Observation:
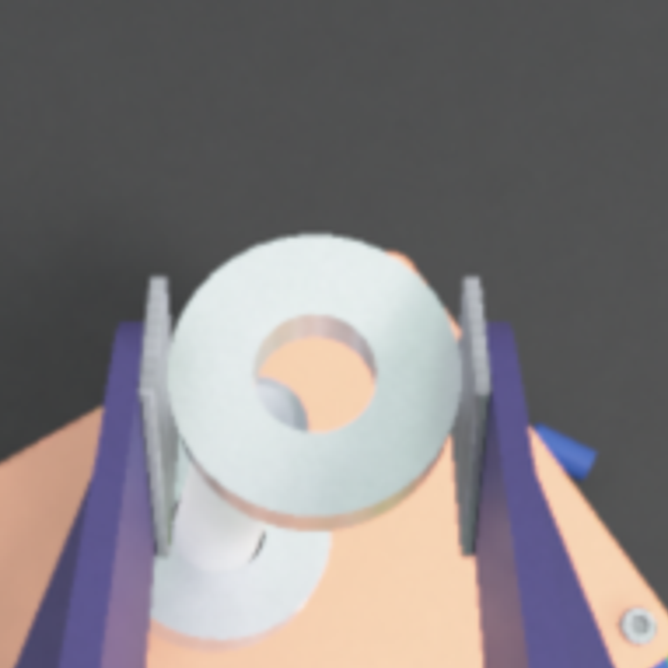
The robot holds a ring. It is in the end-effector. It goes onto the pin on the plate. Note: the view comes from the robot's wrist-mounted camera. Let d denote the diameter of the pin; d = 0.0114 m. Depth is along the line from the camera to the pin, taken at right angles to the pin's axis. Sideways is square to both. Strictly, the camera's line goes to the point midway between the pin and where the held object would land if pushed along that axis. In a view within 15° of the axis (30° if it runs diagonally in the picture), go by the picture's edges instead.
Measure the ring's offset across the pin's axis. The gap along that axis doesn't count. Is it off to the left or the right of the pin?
right

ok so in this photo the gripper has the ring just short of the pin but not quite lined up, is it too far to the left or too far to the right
too far to the right

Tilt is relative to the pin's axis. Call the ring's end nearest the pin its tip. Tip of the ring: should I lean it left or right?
Left.

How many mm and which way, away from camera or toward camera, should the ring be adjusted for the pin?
3.1 mm toward the camera.

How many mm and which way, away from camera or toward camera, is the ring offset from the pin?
3.1 mm away from the camera.

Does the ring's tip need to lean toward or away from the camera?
It needs to lean toward the camera.

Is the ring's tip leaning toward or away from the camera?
It's leaning away from the camera.
